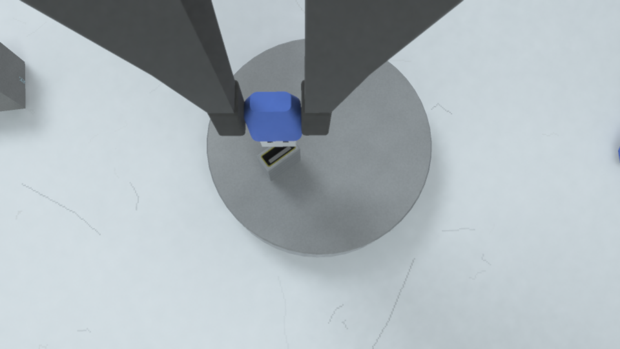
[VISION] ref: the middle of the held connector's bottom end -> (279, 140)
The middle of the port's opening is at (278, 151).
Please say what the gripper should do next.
Turn the held connector 36 degrees counterclockwise, as seen from its top. Move the held connector 0.9 mm left. Then guide it straight in.

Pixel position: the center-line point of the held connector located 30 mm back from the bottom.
(272, 108)

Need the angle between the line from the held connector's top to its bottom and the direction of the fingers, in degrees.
2 degrees

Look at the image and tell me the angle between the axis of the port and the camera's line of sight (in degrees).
16 degrees

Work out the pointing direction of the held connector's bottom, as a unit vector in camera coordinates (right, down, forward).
[0.01, 0.25, 0.97]

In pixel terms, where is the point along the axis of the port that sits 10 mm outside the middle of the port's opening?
(277, 144)

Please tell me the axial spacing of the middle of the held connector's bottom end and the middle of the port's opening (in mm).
13.1 mm

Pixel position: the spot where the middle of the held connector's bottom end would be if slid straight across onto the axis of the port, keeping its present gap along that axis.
(276, 142)

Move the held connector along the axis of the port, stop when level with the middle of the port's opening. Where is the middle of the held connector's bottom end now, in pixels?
(280, 150)
